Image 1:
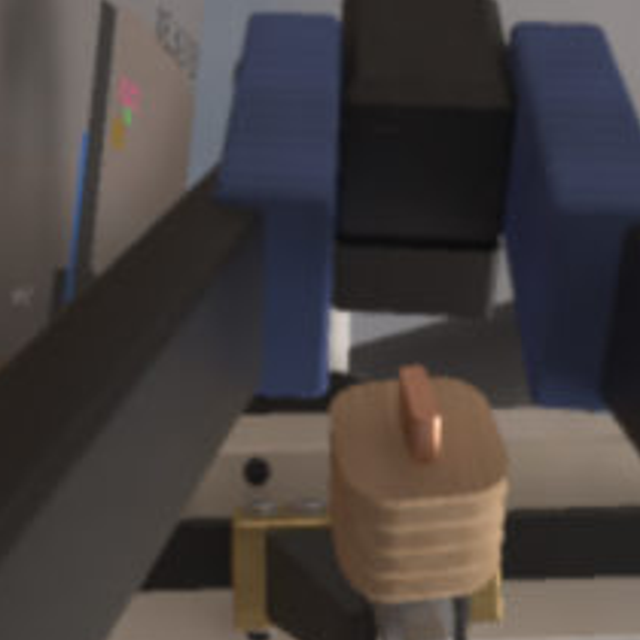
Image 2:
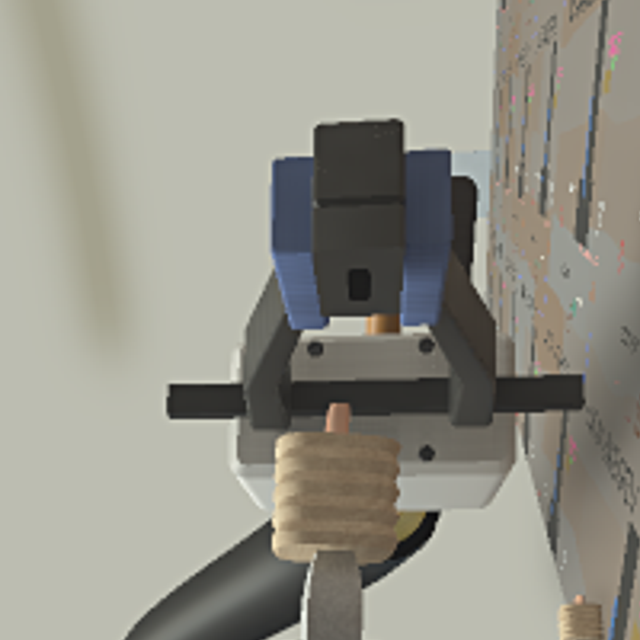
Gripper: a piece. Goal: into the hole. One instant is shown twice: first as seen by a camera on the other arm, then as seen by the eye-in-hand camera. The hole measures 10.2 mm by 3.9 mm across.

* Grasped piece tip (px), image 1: (419, 391)
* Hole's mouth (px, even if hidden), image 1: (408, 245)
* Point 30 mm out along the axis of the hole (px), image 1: (392, 464)
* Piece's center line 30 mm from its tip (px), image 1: (409, 580)
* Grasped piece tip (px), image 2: (337, 412)
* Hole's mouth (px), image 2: (359, 285)
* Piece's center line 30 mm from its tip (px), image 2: (331, 599)
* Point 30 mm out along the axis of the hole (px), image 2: (357, 451)
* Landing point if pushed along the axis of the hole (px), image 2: (339, 261)
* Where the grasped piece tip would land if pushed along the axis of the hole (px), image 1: (435, 203)

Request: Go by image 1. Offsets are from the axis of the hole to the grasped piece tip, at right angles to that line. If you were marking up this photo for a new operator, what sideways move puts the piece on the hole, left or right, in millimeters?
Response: Left, 2.3 mm

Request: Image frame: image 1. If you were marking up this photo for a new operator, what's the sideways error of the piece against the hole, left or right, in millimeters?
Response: Right, 2.3 mm

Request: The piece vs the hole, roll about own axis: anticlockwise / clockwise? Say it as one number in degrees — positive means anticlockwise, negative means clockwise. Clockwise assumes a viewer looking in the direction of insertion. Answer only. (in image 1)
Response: -10

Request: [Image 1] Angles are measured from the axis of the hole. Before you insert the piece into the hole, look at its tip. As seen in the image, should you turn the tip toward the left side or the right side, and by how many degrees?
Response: The right side, 2 degrees

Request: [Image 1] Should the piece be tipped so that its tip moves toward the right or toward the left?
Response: Its tip should move toward the right.

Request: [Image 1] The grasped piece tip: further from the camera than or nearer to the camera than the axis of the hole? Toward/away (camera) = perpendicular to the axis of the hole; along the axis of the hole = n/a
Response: Further

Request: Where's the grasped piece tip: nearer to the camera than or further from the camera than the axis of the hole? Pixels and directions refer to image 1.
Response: Further

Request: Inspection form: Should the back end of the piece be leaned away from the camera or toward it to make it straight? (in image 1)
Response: The back end should be leaned 2° away from the camera.

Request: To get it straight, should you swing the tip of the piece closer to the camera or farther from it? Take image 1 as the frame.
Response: closer

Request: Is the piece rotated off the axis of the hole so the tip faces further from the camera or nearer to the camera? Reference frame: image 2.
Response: Nearer
